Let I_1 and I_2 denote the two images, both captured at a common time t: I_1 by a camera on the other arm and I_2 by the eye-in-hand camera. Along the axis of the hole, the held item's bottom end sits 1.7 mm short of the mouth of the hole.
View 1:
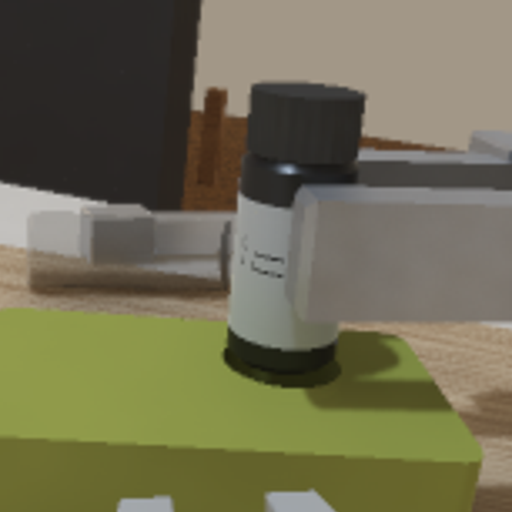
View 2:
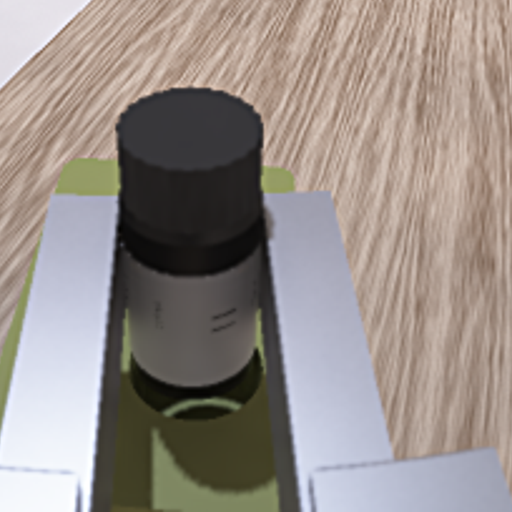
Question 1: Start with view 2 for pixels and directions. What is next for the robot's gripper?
It's lined up and straight, so guide it straight in.
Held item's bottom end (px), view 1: (280, 354)
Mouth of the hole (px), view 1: (281, 361)
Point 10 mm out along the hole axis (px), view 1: (287, 317)
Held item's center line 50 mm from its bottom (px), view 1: (304, 120)
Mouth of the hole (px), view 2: (195, 366)
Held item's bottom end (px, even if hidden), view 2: (192, 359)
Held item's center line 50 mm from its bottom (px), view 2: (190, 156)
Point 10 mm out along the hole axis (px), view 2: (195, 336)
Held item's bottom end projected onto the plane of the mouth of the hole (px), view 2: (193, 364)
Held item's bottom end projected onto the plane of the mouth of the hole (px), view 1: (279, 362)
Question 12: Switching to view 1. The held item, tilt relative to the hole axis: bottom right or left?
Right
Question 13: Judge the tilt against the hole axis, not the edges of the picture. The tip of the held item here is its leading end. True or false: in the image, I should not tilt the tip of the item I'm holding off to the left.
False
